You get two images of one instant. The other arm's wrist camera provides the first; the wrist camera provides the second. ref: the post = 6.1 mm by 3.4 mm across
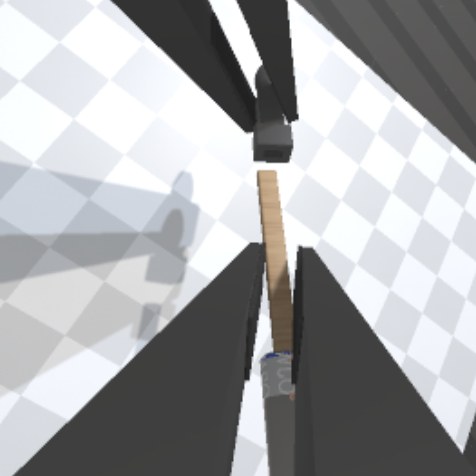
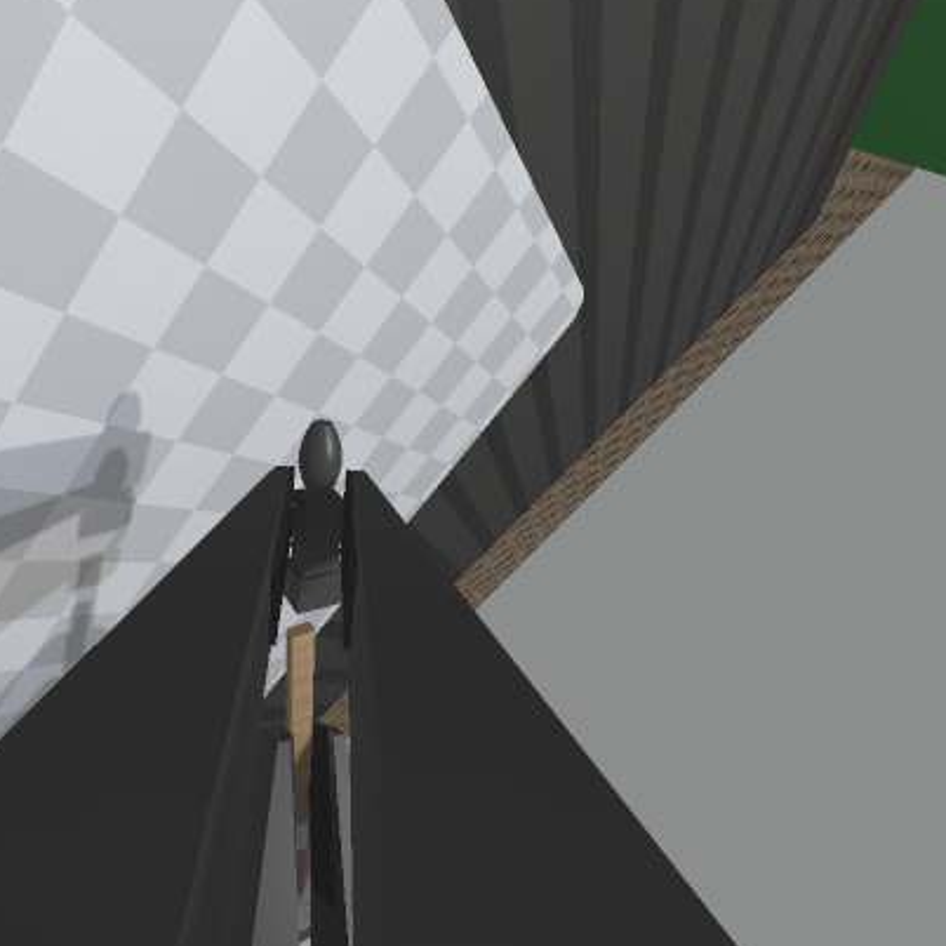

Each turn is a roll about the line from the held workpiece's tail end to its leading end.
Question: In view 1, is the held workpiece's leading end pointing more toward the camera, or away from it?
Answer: toward
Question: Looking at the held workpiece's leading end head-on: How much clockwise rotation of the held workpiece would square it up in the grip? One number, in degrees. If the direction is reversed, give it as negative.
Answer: -26
